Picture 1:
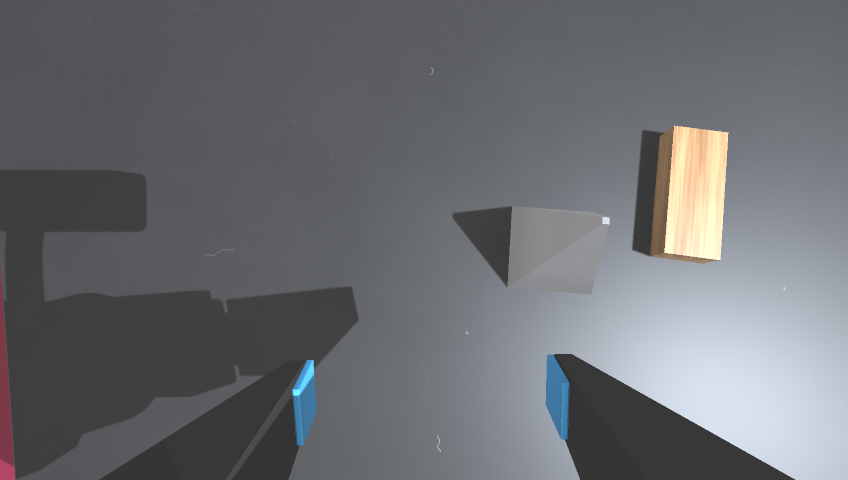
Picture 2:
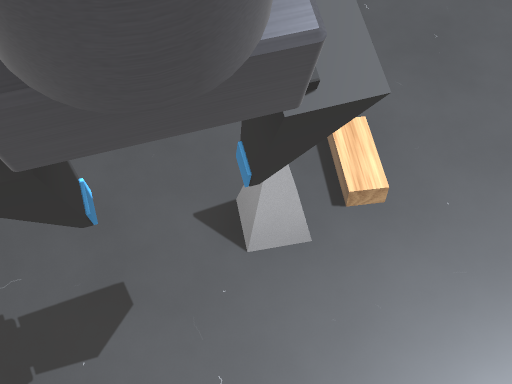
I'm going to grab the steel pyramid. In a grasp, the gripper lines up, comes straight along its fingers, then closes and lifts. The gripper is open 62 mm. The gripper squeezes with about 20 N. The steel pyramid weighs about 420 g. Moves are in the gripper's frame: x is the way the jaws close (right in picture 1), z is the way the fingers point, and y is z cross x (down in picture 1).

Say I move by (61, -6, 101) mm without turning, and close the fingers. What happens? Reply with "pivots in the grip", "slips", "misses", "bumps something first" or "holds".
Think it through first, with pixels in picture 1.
Open fingertips: (493, 263) and (631, 259)
Their height above the table: 31 mm
Way in: clear.
The fingers overlap it by 21 mm from their tips.
Width at the pads: 28 mm
Once gripped, the pads press on it about 15° from head-on.
Weight: about 420 g
Center of mass: (562, 243)
The pads can hold that.
Answer: holds
